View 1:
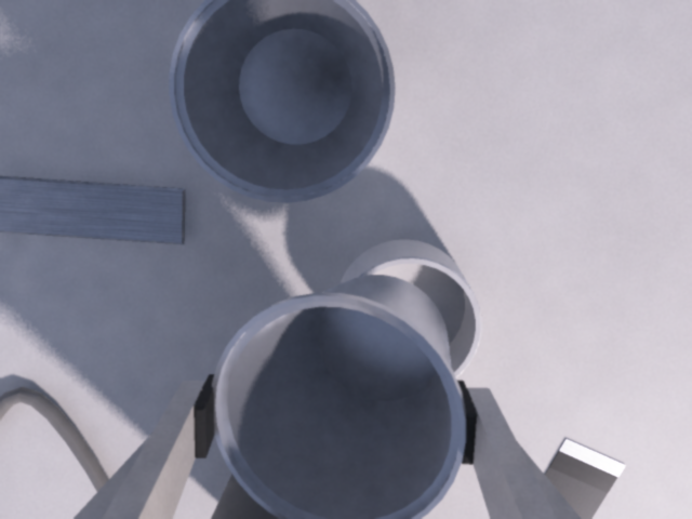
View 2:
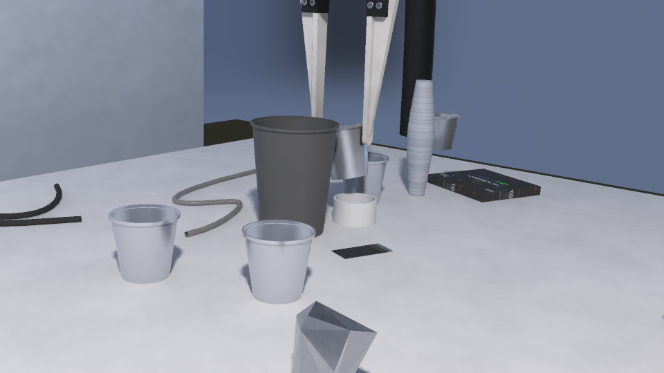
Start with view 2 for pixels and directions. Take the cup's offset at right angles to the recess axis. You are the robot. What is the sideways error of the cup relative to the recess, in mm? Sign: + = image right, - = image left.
-5.3 mm

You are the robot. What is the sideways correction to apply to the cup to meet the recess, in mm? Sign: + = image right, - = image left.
+5.3 mm

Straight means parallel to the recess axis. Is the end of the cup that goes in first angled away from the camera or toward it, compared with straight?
toward

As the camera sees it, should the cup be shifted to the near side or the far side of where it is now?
the near side

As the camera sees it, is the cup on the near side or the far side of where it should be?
the far side

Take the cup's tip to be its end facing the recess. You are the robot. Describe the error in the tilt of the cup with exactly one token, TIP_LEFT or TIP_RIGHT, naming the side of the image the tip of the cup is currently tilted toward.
TIP_RIGHT

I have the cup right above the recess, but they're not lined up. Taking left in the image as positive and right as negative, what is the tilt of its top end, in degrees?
11°

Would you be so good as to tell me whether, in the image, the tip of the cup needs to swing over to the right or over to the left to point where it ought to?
It needs to swing 11° over to the left.
